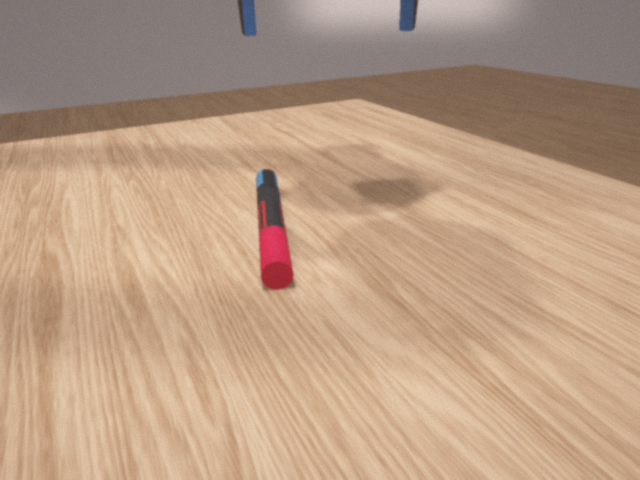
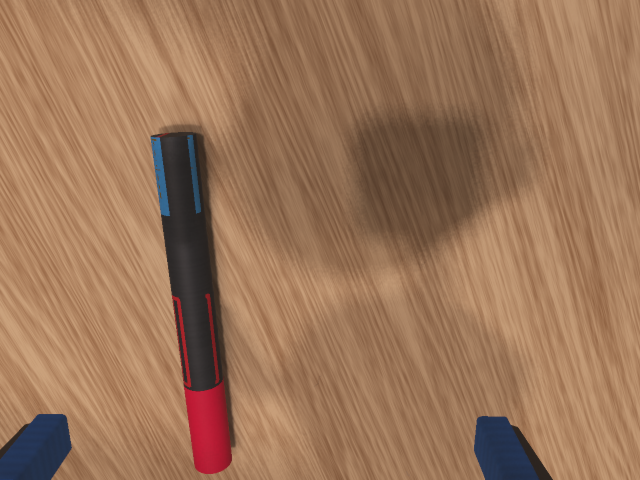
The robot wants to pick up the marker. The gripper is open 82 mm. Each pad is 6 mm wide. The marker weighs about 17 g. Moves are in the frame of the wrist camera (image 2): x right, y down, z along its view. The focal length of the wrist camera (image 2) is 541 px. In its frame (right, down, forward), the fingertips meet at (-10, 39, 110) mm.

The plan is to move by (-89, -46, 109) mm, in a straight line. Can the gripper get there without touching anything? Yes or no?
No

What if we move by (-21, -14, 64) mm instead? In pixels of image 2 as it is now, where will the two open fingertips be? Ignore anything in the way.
(95, 318) and (350, 319)

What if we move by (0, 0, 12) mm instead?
(94, 412) and (459, 414)

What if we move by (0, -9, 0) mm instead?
(70, 388) and (474, 390)

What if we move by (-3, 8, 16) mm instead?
(88, 441) and (441, 443)

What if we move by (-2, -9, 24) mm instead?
(105, 361) and (437, 363)

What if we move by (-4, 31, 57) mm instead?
(141, 467) and (407, 469)
